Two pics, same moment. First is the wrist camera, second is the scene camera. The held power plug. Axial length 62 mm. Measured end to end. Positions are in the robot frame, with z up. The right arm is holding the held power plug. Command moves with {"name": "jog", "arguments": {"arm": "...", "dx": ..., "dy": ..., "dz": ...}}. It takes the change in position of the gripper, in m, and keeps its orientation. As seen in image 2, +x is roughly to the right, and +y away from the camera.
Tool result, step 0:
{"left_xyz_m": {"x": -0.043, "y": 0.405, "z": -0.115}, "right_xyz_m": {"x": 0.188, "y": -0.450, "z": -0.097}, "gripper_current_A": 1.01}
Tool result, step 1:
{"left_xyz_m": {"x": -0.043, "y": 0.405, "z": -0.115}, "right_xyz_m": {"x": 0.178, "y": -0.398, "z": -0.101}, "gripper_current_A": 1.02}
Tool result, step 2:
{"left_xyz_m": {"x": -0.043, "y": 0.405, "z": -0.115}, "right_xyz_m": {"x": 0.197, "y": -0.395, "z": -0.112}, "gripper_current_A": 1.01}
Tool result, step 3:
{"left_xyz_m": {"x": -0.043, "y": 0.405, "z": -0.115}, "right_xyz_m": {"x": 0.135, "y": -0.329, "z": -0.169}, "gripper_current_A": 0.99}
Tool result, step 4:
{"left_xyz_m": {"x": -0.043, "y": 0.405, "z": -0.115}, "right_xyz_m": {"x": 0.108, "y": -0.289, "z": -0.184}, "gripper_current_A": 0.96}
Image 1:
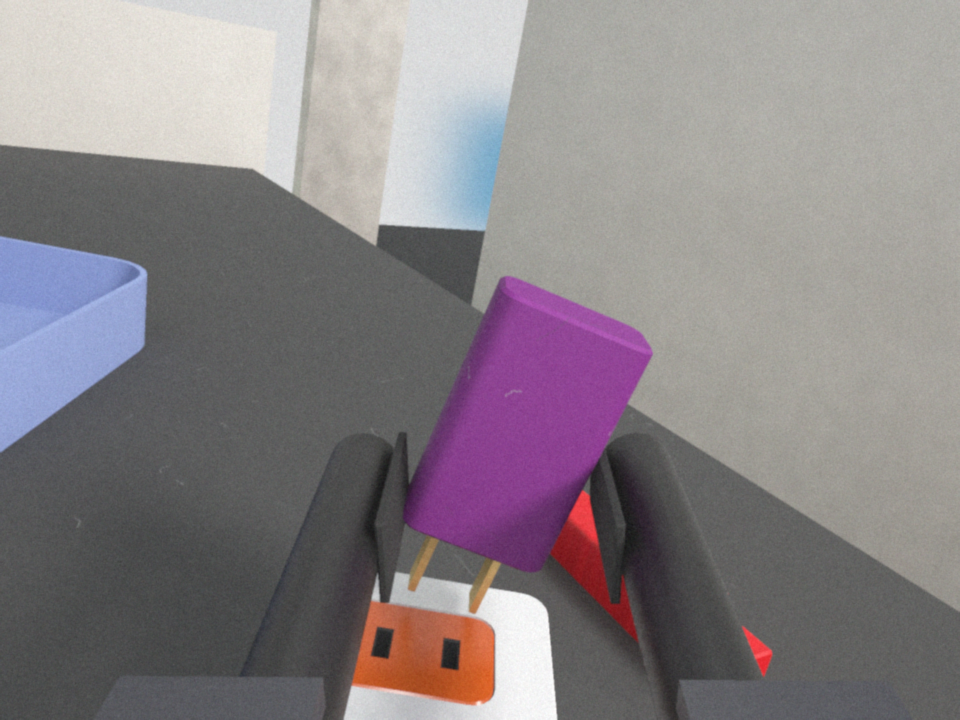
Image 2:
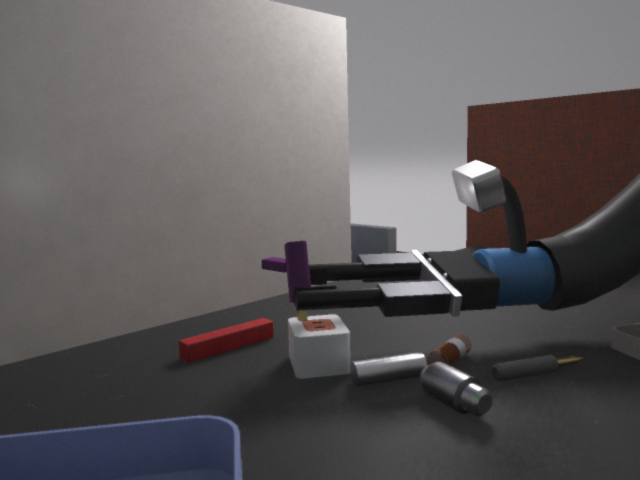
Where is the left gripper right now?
{"x": -0.043, "y": 0.405, "z": -0.115}
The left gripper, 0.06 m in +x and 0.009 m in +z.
{"name": "jog", "arguments": {"arm": "left", "dx": 0.060, "dy": 0.000, "dz": 0.009}}
